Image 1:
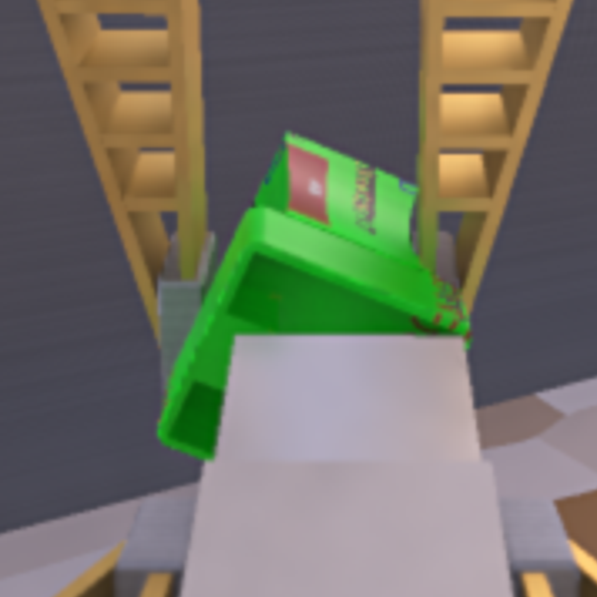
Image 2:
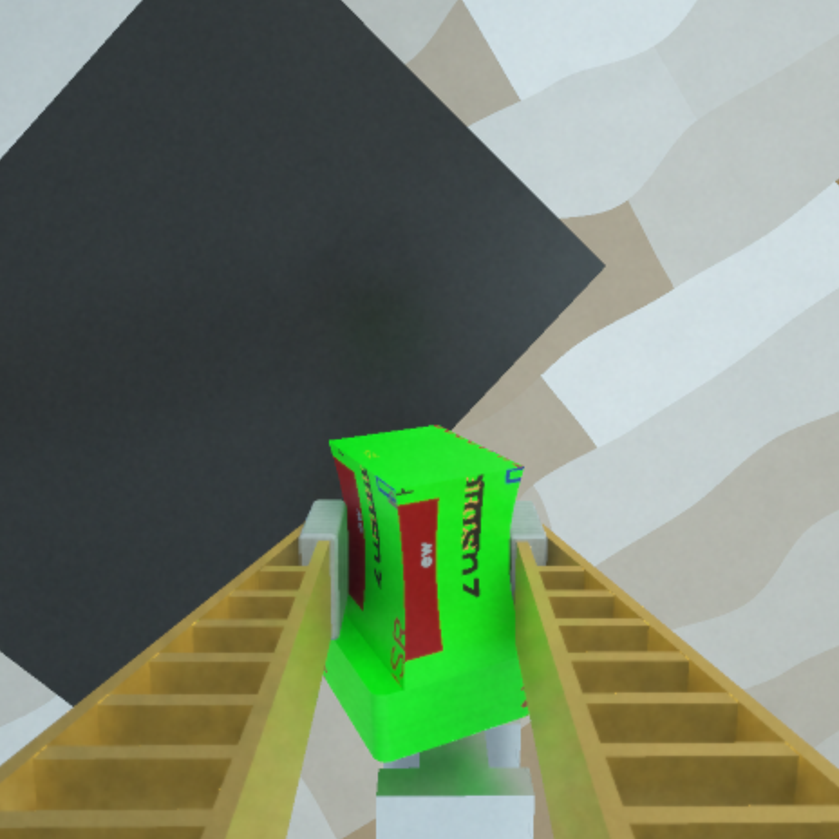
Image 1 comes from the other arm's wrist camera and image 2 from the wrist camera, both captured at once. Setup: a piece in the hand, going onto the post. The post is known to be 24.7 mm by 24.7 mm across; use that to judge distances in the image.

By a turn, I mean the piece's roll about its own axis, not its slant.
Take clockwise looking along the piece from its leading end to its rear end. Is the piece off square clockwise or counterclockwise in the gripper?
Clockwise
